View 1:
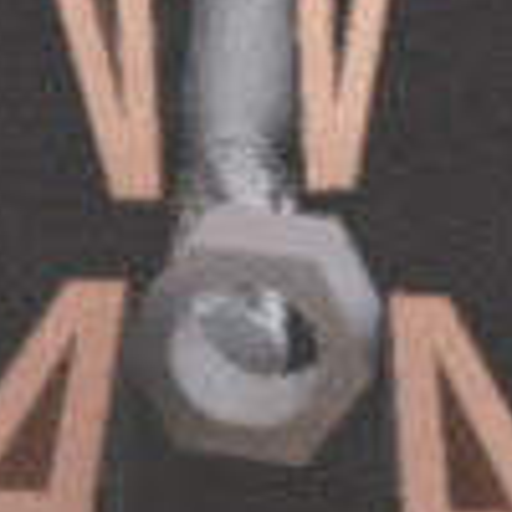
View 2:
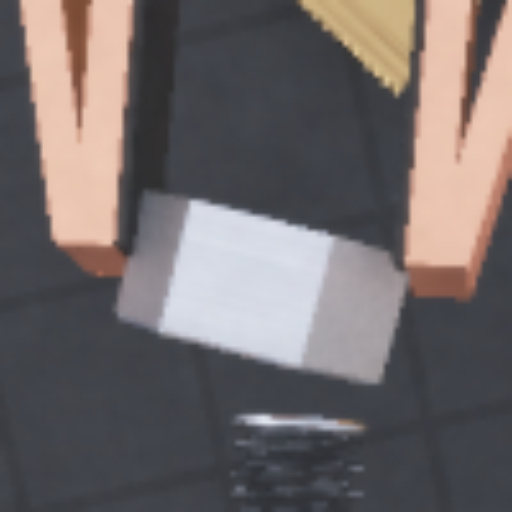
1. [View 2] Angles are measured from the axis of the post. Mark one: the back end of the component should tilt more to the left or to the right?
left
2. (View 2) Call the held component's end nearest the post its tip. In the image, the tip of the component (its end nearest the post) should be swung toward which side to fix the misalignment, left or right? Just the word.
right
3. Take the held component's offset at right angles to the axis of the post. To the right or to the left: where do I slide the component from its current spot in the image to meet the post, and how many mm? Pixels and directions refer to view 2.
To the right, 4.0 mm
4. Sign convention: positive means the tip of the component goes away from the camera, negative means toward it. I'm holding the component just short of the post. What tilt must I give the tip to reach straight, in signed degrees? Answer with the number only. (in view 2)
-4
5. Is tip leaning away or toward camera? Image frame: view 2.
away
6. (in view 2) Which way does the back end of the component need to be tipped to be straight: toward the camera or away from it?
The back end needs to be tipped away from the camera.
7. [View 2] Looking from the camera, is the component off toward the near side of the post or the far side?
Near side
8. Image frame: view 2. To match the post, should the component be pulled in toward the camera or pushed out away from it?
Pushed out
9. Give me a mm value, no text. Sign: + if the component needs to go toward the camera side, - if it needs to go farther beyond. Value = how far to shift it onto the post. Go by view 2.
-6.3
